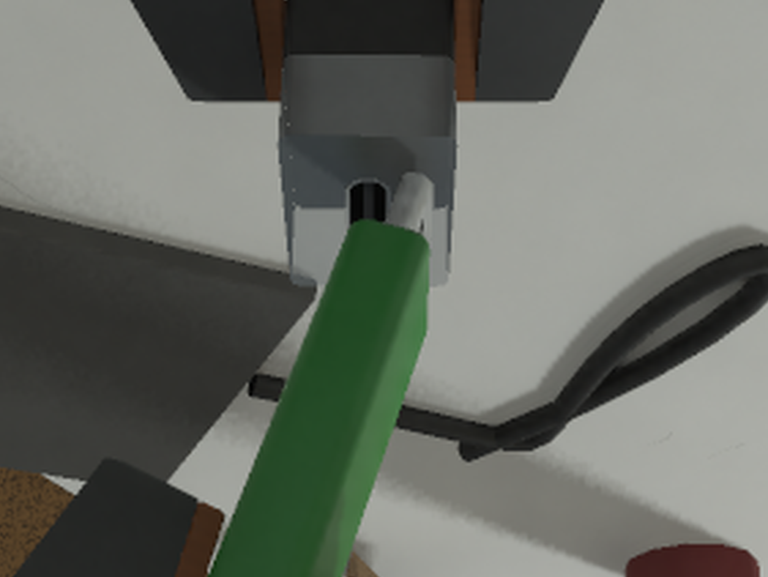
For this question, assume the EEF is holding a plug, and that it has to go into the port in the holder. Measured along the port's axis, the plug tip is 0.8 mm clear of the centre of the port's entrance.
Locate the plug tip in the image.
(417, 206)
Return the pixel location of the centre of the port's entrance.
(368, 216)
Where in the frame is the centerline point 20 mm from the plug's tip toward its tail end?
(336, 422)
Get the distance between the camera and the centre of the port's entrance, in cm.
11.3 cm
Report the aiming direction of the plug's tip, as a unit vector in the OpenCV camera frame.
[0.28, -0.79, 0.54]
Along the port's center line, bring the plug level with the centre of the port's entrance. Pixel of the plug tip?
(417, 198)
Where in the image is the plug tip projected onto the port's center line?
(368, 224)
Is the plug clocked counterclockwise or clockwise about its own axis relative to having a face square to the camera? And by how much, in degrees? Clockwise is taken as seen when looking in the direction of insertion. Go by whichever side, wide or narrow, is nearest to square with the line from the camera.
12° counterclockwise
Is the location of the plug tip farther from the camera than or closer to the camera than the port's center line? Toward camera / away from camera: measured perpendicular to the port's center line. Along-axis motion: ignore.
closer
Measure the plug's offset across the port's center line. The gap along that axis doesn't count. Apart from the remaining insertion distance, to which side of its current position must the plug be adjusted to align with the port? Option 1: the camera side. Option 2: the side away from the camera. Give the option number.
2
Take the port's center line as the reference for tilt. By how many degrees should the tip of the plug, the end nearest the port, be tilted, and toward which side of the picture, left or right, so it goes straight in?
16° to the left
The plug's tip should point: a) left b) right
a
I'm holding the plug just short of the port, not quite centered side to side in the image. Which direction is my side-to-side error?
Rightward.
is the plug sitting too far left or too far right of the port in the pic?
too far right
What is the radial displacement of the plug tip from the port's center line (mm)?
4
